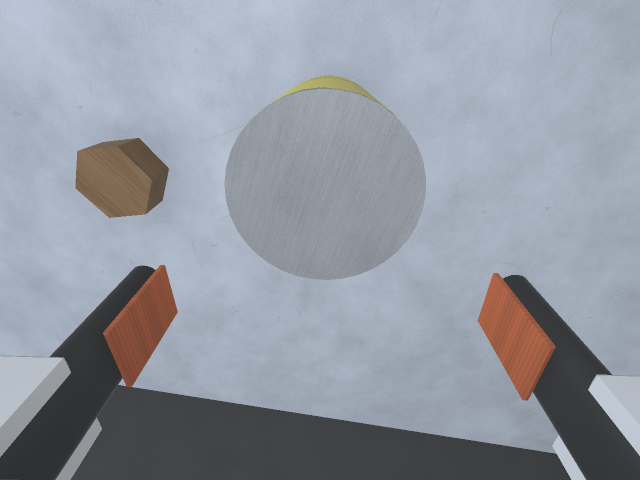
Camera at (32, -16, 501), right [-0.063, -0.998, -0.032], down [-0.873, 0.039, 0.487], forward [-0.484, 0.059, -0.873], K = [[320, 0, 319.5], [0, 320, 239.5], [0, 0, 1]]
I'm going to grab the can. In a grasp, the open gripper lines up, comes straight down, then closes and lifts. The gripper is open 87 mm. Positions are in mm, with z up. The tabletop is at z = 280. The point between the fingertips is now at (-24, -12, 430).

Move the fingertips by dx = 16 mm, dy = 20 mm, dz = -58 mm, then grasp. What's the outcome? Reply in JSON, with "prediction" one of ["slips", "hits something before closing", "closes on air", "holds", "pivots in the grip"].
{"prediction": "hits something before closing"}

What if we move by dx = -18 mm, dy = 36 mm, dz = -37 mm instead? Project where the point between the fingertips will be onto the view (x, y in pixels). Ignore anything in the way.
(244, 272)

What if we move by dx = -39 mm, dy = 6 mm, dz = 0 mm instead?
(315, 385)

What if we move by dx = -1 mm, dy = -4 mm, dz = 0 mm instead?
(341, 296)

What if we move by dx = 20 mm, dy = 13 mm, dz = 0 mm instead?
(269, 231)

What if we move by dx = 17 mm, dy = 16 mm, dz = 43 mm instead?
(198, 393)

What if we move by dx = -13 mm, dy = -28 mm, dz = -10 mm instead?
(414, 304)

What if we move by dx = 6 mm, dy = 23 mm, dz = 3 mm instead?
(240, 287)

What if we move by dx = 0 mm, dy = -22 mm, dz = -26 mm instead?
(390, 244)
